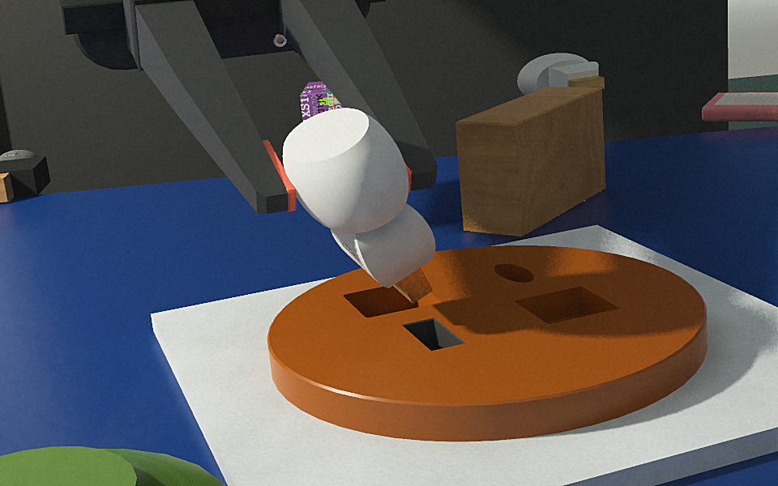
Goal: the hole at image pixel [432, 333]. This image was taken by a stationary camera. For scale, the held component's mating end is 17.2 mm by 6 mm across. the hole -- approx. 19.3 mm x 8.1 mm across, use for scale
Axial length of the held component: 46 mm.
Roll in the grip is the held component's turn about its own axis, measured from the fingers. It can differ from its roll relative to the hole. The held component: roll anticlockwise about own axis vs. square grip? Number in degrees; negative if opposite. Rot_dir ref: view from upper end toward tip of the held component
1
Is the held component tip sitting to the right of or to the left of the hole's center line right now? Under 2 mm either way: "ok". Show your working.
Tip at (410, 287), hole at (432, 333)
Gap along the axis ≈ 8.1 mm
Pushed straight in, it lands at (413, 317)
Its miss has a component of 17.6 px to the left
Scale that way ≈ 4.03 px/mm
Offset = 17.6 / 4.03 = 4.4 mm
Final answer: left
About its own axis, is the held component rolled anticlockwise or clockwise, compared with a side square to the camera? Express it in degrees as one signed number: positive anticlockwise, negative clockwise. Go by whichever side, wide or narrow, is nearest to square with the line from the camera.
9
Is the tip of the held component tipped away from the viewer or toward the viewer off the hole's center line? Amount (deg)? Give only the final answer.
away, 10°
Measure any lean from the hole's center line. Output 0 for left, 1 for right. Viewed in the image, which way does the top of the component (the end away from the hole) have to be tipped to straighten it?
1
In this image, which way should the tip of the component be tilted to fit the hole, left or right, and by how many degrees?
Left, 21 degrees
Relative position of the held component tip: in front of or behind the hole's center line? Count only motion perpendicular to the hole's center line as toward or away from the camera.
behind
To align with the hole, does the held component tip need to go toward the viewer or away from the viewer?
toward
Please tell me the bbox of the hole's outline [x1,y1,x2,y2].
[403, 318, 463, 350]
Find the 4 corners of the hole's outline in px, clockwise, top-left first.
(403, 324), (433, 318), (463, 343), (431, 350)
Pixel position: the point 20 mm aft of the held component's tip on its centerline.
(375, 223)
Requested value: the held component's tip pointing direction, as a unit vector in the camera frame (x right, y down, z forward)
[0.44, 0.79, 0.41]
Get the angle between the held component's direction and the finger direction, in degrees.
76°
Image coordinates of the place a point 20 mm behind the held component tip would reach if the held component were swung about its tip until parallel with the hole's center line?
(403, 210)
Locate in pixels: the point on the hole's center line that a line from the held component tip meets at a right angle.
(430, 302)
